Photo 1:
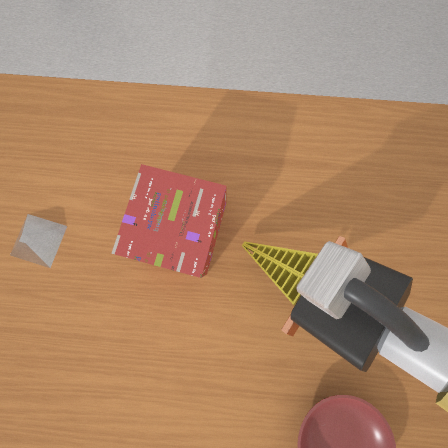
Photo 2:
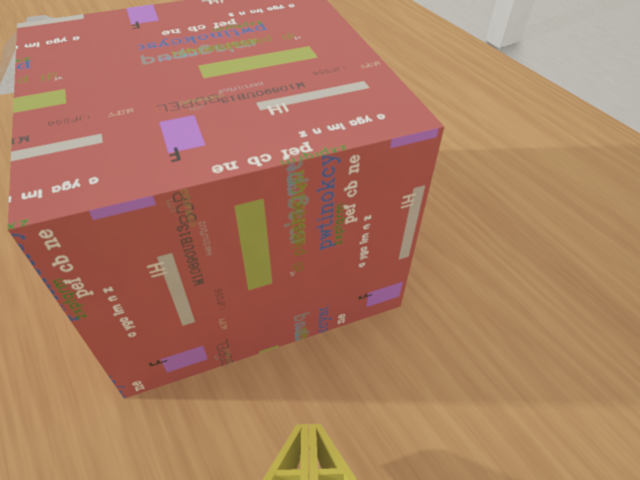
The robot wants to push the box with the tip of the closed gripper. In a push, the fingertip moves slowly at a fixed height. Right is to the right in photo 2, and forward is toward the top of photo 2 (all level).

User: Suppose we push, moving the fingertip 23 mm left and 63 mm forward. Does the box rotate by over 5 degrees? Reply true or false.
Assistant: false

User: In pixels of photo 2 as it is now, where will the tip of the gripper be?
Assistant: (242, 249)

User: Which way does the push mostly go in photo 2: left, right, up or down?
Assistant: up

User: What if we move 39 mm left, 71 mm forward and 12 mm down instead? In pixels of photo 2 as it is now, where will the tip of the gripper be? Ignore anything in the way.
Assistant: (205, 252)

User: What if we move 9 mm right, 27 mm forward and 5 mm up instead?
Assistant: (343, 333)

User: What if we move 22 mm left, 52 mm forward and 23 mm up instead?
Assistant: (235, 226)
